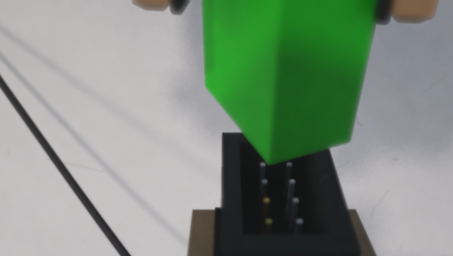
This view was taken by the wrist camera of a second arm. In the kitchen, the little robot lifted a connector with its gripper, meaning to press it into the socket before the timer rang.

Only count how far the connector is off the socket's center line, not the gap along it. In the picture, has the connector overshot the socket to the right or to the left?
It has overshot to the left.
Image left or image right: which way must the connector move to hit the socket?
Image right
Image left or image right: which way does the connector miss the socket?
Image left
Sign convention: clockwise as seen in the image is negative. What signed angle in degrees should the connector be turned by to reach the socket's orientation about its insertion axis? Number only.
-23
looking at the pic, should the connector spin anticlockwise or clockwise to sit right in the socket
clockwise
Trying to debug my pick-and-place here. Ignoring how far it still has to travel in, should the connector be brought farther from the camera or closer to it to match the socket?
Closer
